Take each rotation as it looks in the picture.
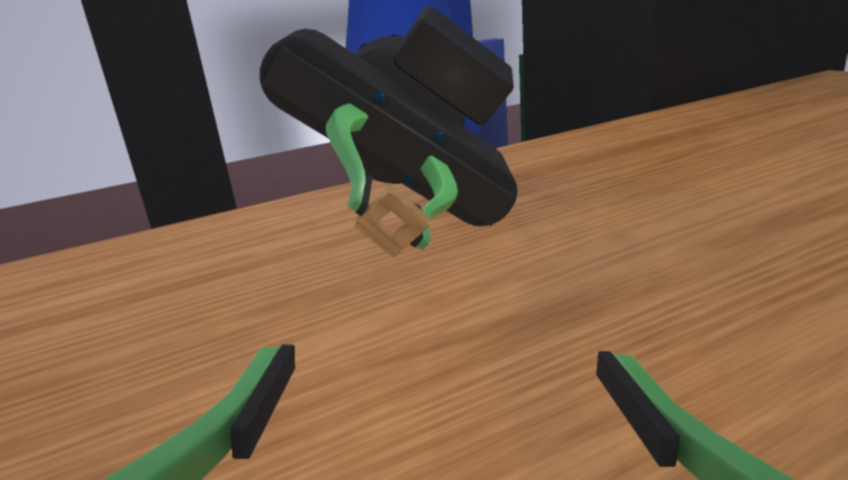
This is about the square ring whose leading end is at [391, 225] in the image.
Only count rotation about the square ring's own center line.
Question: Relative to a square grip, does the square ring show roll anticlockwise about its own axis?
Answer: No
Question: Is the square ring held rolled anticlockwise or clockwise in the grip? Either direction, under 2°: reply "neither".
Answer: Clockwise
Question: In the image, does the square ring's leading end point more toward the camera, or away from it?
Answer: Toward
